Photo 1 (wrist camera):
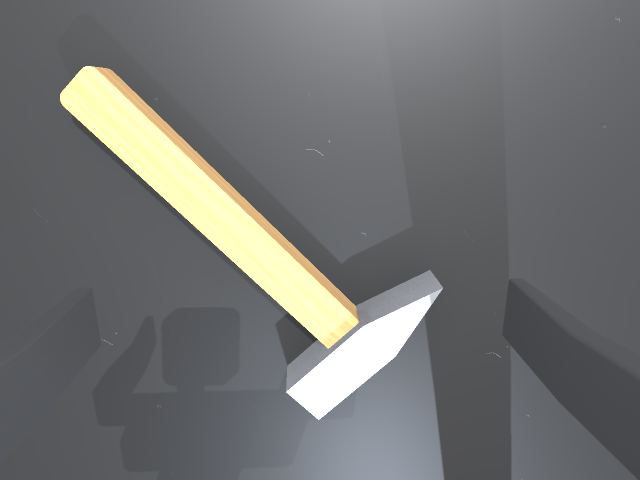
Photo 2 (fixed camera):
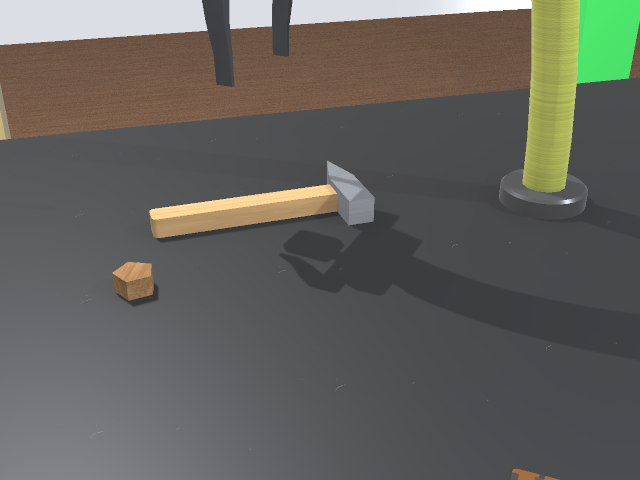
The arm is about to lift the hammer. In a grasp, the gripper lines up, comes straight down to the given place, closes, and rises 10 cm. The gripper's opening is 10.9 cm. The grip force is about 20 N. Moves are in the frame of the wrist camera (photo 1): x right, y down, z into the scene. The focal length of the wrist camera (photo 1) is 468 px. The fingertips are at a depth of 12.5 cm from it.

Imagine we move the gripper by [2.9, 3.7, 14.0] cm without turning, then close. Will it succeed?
Yes

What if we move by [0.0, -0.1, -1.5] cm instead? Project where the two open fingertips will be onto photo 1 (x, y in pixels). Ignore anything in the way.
[66, 324] and [529, 313]

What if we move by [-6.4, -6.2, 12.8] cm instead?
[91, 162] and [294, 159]
